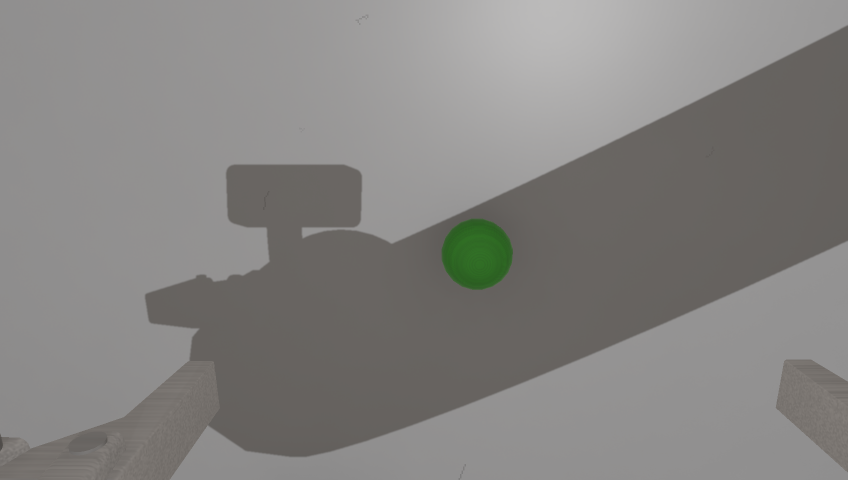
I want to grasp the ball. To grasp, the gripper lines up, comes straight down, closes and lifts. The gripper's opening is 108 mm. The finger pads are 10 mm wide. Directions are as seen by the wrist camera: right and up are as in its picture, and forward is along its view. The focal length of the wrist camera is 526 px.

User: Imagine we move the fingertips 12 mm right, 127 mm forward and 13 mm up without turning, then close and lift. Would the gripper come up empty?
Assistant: No

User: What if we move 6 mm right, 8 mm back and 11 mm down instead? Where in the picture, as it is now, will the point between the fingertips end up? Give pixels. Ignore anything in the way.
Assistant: (534, 457)

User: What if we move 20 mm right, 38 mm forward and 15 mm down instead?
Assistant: (550, 403)
